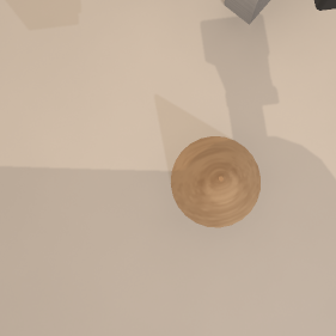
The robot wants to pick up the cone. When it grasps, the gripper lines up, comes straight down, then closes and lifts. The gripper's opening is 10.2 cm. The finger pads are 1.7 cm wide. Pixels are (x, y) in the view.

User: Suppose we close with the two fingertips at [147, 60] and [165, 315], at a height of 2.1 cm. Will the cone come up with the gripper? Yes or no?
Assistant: No
